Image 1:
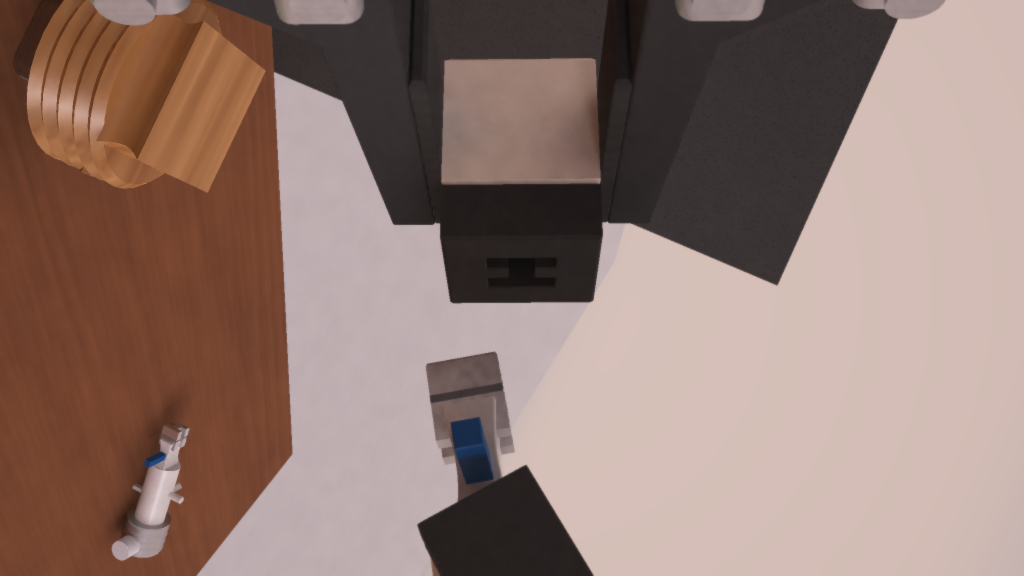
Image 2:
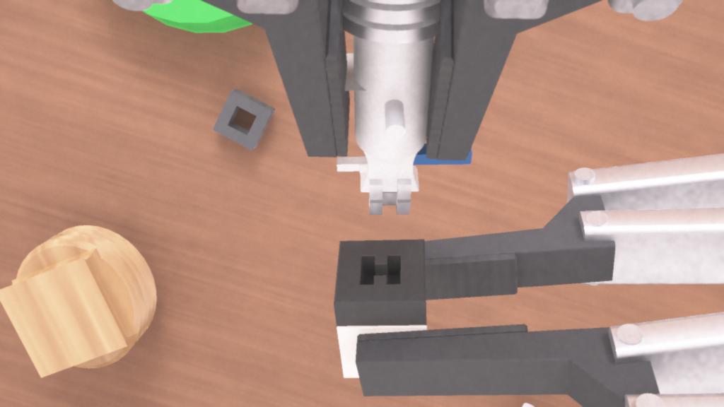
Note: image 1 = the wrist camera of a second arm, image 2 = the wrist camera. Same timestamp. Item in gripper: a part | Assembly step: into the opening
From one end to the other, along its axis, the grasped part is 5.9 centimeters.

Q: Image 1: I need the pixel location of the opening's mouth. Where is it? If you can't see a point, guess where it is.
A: [521, 273]
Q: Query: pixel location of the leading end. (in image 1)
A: [464, 371]
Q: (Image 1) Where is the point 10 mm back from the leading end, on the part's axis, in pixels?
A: [478, 457]
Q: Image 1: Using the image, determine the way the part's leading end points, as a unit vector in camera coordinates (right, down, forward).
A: [-0.16, -0.87, 0.47]
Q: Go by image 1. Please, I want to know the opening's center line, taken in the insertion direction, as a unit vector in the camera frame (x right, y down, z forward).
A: [-0.01, -0.91, 0.41]
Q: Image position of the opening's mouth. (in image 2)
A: [380, 269]
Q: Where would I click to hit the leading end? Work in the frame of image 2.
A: [388, 200]
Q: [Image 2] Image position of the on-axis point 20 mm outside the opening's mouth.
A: [374, 191]
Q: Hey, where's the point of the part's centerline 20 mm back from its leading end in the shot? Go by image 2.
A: [391, 125]
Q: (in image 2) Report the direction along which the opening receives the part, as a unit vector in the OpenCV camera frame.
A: [0.07, 0.76, 0.65]
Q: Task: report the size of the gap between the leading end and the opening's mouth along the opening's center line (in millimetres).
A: 12.6
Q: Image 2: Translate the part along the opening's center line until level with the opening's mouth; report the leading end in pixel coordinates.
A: [391, 247]
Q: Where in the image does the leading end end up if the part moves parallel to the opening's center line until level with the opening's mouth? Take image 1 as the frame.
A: [466, 266]
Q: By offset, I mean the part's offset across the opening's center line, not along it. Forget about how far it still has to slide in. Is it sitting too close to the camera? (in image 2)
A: No
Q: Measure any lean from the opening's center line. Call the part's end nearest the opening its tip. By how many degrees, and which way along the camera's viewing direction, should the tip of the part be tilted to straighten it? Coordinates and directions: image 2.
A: 9.5° toward the camera
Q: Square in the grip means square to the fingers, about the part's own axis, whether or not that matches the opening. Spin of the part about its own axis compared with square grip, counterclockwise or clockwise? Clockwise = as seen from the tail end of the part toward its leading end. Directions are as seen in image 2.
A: Counterclockwise
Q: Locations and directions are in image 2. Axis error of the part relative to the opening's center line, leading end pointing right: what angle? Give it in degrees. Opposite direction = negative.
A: -3.4
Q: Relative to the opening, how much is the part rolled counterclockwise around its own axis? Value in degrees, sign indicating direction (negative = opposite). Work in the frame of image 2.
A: +3.1
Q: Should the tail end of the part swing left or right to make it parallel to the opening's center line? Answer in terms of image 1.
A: Left
